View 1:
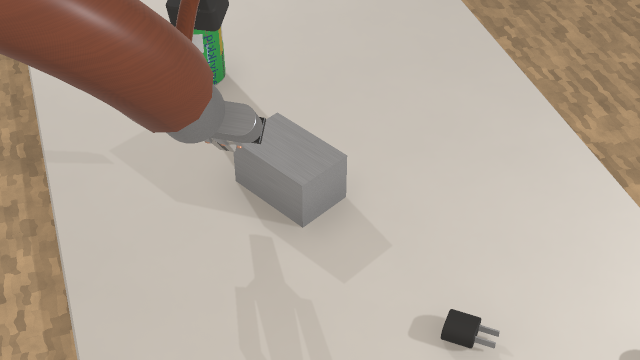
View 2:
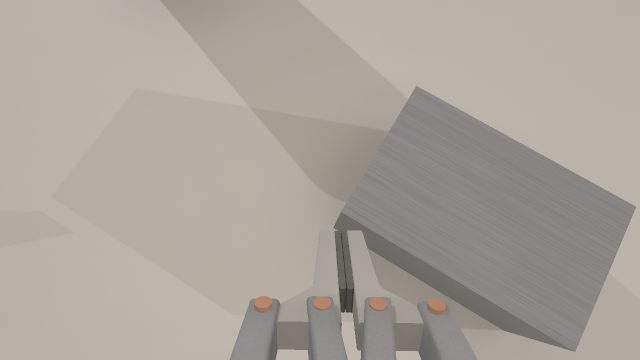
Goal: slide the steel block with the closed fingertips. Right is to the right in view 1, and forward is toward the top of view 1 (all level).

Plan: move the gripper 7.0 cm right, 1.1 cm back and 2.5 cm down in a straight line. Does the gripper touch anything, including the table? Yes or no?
Yes
